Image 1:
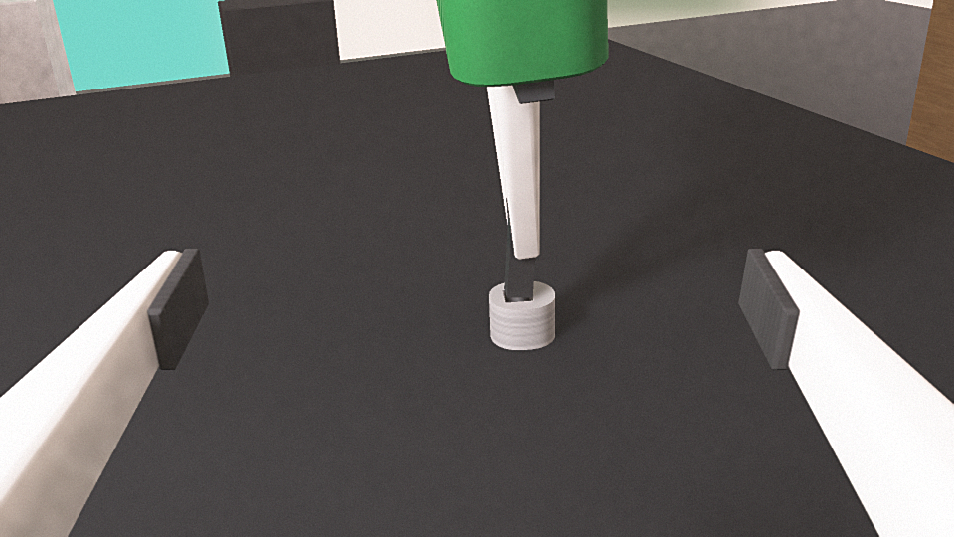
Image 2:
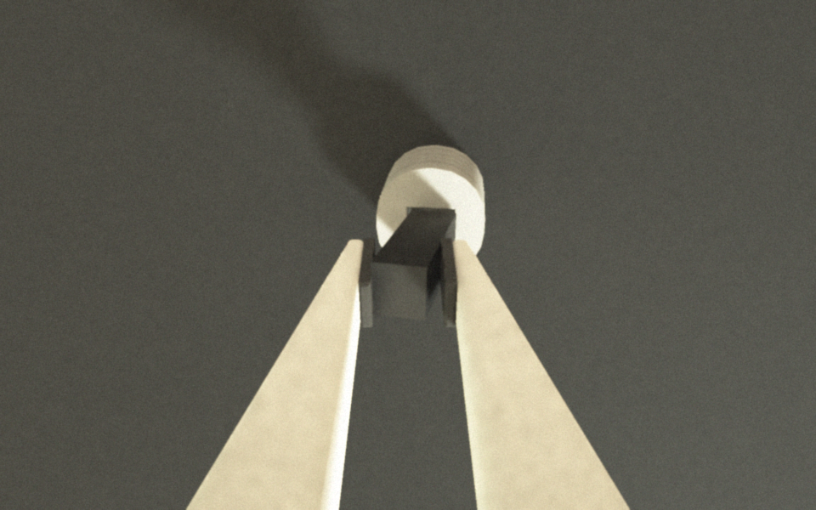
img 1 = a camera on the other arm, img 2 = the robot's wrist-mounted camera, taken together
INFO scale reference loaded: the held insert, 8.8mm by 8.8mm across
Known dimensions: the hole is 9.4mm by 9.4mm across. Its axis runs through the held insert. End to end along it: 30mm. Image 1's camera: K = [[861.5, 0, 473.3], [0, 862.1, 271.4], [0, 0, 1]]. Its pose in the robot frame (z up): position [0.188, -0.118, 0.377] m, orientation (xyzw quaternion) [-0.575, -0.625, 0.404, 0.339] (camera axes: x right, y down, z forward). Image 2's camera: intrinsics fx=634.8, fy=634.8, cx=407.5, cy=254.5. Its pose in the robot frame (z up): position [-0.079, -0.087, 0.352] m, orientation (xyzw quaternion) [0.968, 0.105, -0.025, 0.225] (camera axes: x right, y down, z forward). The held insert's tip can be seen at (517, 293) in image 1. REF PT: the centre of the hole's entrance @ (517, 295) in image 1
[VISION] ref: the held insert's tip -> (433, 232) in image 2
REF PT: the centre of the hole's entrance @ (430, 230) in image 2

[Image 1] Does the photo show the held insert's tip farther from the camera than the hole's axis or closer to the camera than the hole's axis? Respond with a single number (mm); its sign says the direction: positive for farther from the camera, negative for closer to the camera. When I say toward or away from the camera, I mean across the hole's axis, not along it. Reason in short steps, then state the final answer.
Image 1: tip at (517, 293), hole at (517, 295)
Image 2: tip at (433, 232), hole at (430, 230)
Let g be the gap along the axis, d the offset away from image 1's camera, and s the offset to the right in image 1
s ≈ 0.1 mm
In image 1 it looks 0.6 mm out along the axis: 0.88 g + 0.47 d = 0.6
In image 2 it looks 0.7 mm across the axis (right is positive): -1.0 d - 0.01 s = 0.7
Solving: g = 1.1 mm, d = -0.7 mm
Answer: -0.7
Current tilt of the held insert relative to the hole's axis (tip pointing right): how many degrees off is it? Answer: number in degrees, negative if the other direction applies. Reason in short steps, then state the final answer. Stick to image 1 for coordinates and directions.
Tip at (517, 293)
10 mm back along its center line: (519, 265)
If it were straight, that would be at (517, 267)
The difference has a component of 2.3 px right
At about 2.93 px/mm, that's 2.3 / 2.93 = 0.8 mm
Its back end leans asin(0.8 / 10) = 5° that way, so its tip points left
Answer: -5
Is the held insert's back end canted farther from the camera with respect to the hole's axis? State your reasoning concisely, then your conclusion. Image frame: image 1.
Tip at (517, 293)
10 mm back along its center line: (519, 265)
If it were straight, that would be at (517, 267)
The difference has a component of 1.8 px farther from the camera
At about 1.29 px/mm, that's 1.8 / 1.29 = 1.4 mm
Its back end leans asin(1.4 / 10) = 8° that way, so its tip points closer to the camera
Answer: yes
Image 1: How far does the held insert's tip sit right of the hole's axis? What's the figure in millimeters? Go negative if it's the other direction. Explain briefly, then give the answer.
Tip at (517, 293), hole at (517, 295)
Gap along the axis ≈ 1.1 mm
Pushed straight in, it lands at (517, 296)
Its miss has a component of 0.3 px right
Scale that way ≈ 2.89 px/mm
Offset = 0.3 / 2.89 = 0.1 mm
Answer: 0.1
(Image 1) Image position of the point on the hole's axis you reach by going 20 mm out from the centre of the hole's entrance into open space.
(516, 242)
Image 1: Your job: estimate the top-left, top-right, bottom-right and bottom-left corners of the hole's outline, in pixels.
(502, 290), (529, 288), (532, 300), (505, 302)
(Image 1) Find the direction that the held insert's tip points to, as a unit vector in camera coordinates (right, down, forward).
[-0.04, 0.95, 0.32]
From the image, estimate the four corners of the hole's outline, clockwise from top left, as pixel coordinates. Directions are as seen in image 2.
(406, 207), (454, 209), (452, 253), (406, 251)
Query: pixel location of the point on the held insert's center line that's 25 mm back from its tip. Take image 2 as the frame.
(404, 280)
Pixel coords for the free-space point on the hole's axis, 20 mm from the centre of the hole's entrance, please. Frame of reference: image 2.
(422, 277)
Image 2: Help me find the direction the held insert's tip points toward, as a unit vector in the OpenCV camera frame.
[0.22, -0.33, 0.92]
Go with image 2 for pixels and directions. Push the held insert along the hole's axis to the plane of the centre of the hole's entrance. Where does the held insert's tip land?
(433, 230)
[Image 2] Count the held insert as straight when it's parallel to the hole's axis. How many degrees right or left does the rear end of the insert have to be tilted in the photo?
8° right.
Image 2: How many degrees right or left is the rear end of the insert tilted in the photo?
8° left.
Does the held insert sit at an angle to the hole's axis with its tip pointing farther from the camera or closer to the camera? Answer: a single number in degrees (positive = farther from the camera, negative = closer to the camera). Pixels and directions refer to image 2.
4
